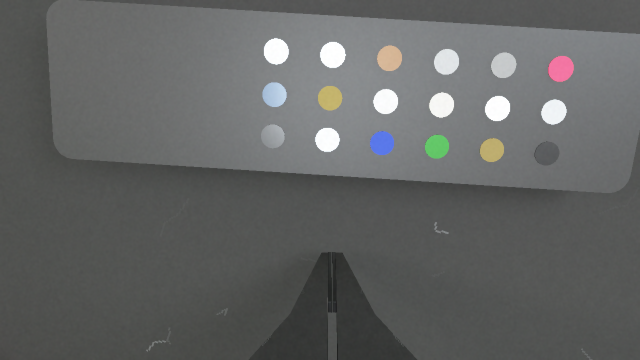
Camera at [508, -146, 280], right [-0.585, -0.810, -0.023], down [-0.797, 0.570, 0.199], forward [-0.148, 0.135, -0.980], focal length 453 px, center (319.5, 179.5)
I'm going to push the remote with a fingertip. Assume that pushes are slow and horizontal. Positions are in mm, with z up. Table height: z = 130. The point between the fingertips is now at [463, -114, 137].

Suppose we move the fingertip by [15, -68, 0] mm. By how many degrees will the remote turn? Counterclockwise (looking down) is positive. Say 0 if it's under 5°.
16

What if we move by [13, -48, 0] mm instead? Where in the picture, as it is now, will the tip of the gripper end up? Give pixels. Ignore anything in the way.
[433, 141]
